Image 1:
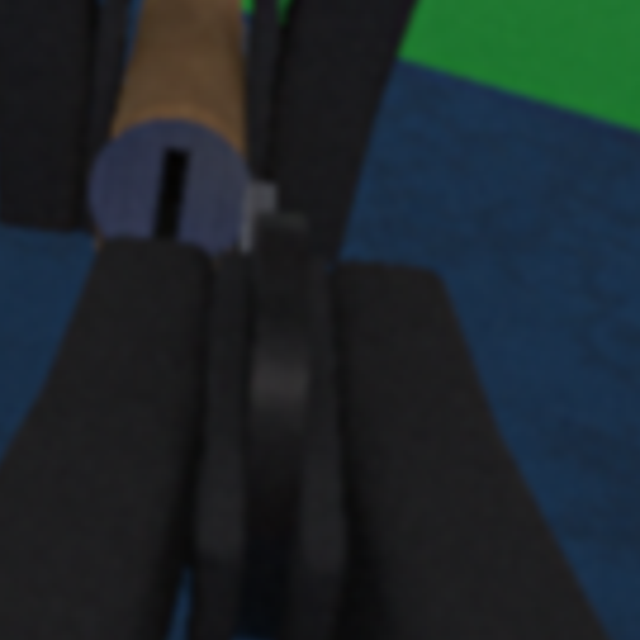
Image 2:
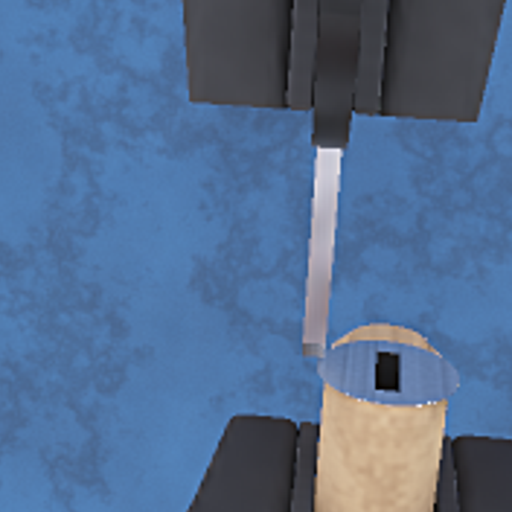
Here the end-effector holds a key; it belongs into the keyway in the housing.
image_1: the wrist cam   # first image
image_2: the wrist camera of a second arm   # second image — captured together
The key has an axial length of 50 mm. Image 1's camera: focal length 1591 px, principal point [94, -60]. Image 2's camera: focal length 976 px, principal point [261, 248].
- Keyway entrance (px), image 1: [171, 194]
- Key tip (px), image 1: [256, 217]
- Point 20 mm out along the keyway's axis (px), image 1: [160, 291]
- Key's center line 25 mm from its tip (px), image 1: [260, 344]
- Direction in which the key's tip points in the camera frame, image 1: [0.09, -0.21, 0.97]
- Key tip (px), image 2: [313, 350]
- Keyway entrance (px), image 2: [387, 371]
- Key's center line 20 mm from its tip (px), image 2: [327, 166]
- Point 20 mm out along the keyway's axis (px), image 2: [408, 185]
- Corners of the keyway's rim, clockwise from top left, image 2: [376, 351], [399, 353], [399, 392], [374, 390]
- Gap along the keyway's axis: 1.2 mm
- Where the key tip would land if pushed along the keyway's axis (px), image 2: [312, 361]
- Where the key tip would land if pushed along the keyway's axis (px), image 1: [255, 212]

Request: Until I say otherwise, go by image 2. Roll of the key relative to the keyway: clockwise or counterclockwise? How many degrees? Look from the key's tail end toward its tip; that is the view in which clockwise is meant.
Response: 3.0 degrees counterclockwise

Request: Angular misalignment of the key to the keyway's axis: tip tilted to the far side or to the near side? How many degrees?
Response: 1.0 degrees to the far side

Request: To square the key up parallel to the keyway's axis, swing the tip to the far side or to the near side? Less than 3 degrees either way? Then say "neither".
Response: neither

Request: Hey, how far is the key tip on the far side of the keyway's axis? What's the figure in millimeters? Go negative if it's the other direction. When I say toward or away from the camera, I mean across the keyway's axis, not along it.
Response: 0.5

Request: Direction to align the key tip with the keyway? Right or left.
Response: Right

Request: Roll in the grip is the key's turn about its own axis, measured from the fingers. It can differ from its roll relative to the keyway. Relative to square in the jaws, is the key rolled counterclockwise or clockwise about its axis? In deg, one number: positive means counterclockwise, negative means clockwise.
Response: 0.0

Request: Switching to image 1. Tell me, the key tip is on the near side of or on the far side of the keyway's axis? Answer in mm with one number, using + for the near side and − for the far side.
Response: -1.2
